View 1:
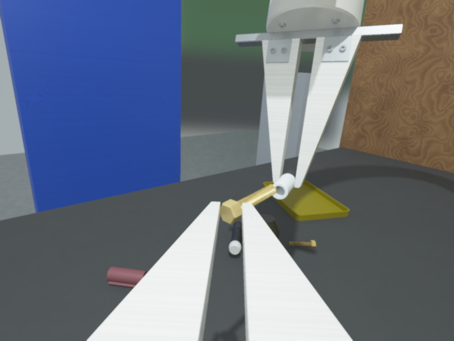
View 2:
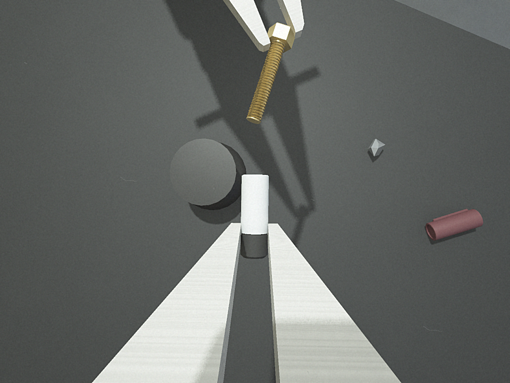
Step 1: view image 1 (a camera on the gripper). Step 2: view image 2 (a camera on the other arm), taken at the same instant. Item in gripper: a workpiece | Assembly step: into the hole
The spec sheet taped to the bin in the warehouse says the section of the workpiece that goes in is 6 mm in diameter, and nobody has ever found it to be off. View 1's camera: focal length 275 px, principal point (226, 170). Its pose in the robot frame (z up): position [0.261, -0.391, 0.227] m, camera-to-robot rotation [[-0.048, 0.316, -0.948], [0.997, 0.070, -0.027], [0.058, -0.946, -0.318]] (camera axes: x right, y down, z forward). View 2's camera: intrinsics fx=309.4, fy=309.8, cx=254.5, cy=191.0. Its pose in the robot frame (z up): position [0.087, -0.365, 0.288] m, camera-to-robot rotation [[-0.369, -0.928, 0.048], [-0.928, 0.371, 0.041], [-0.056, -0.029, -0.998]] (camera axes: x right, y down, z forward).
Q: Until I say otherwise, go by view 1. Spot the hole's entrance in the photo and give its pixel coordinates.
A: (279, 191)
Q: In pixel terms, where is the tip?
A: (272, 189)
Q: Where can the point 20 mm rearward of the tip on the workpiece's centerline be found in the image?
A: (250, 201)
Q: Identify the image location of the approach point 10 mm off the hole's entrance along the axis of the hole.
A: (274, 196)
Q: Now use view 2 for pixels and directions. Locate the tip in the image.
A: (253, 120)
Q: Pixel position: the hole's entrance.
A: (255, 175)
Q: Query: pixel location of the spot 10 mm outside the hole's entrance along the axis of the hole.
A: (255, 150)
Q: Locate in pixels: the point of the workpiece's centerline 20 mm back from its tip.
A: (268, 72)
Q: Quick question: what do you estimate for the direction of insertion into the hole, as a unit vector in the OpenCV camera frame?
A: [-0.02, 1.00, 0.00]
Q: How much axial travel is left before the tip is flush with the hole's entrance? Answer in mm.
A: 20.5 mm
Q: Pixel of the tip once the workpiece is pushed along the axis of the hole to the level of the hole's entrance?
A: (252, 174)
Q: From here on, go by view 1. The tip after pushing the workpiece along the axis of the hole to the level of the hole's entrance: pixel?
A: (281, 179)
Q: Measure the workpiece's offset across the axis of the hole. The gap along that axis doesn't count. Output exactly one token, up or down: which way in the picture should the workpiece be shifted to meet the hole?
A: down
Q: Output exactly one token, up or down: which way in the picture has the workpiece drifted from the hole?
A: up
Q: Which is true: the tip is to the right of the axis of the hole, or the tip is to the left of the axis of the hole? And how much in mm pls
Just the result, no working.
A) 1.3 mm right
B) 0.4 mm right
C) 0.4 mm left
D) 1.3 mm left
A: A
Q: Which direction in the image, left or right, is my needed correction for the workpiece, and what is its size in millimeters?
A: Left, 1.3 mm
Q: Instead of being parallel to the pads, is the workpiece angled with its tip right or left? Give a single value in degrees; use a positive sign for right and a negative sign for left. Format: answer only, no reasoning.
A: 40
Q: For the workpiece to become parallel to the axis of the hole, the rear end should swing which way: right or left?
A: right
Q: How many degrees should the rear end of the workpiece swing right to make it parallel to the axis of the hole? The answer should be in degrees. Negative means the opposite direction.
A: 17
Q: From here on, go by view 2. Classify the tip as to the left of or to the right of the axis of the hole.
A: left
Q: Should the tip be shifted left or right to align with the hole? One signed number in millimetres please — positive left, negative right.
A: -1.2
